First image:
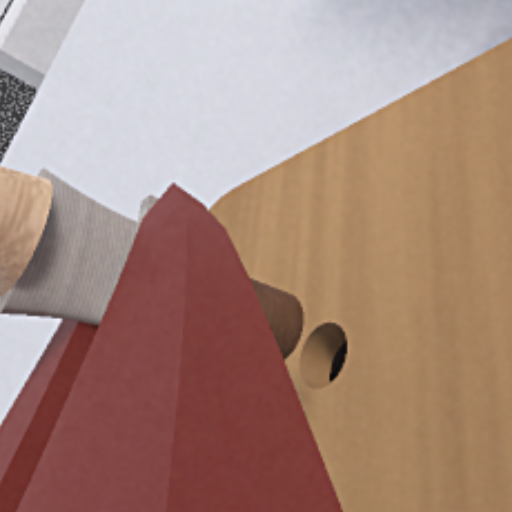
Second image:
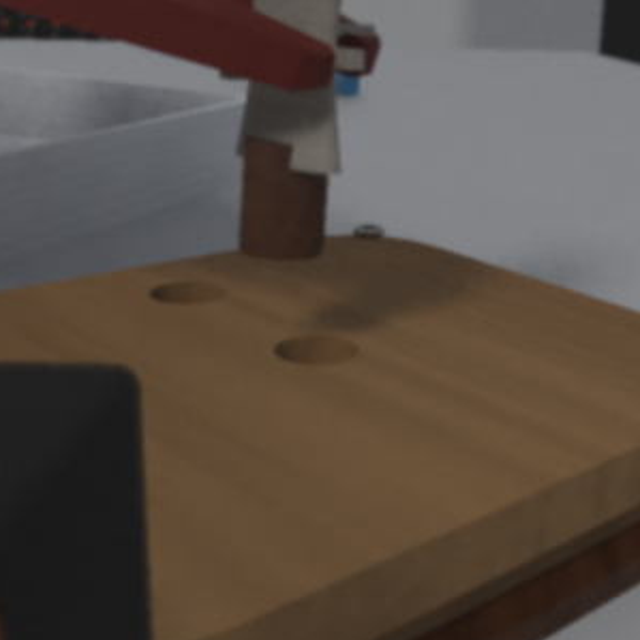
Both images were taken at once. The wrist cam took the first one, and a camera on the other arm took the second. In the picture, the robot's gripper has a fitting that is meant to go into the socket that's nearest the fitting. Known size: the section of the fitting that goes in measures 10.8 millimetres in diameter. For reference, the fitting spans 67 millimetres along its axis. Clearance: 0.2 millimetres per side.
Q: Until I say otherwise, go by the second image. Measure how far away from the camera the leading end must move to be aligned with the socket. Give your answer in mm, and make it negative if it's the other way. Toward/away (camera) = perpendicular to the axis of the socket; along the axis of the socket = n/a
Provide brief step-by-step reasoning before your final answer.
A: The second image: leading end at (281, 252), socket at (316, 349)
The first image: leading end at (282, 328), socket at (322, 354)
Let g be the gap along the axis, d the offset away from the second image's camera, and s the offset to the right in the second image
s ≈ -4.9 mm
In the second image it looks 12.4 mm out along the axis: 0.94 g + 0.34 d + 0.01 s = 12.4
In the first image it looks -1.0 mm across the axis (down is positive): 0.99 d - 0.16 s = -1.0
Solving: g = 13.9 mm, d = -1.8 mm
Final answer: 1.8
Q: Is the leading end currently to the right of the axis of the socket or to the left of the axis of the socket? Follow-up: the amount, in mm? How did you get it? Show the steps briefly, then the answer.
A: Leading end at (281, 252), socket at (316, 349)
Gap along the axis ≈ 14.0 mm
Pushed straight in, it lands at (278, 354)
Its miss has a component of 37.9 px to the left
Scale that way ≈ 7.72 px/mm
Offset = 37.9 / 7.72 = 4.9 mm
Final answer: Left, 4.9 mm
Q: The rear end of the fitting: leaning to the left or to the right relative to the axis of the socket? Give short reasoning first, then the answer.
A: Leading end at (281, 252)
30 mm back along its center line: (295, 17)
If it were straight, that would be at (287, 17)
The difference has a component of 7.8 px to the right
At about 8.21 px/mm, that's 7.8 / 8.21 = 1.0 mm
Its rear end leans asin(1.0 / 30) = 2° that way, so its leading end points to the left
Final answer: Right
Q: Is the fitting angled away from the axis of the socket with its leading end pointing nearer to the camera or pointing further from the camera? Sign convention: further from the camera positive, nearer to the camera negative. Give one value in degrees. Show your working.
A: If it were straight, the fitting would be seen about 74° from end-on
It's seen about 79° from end-on
Its rear end leans 79 - 74 = 5° further from the camera, so its leading end points nearer to the camera
Final answer: -5
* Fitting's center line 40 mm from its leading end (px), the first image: (42, 243)
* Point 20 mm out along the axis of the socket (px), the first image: (233, 314)
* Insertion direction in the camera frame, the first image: [0.74, 0.48, 0.48]
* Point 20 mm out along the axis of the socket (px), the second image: (321, 204)
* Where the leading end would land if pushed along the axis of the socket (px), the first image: (344, 357)
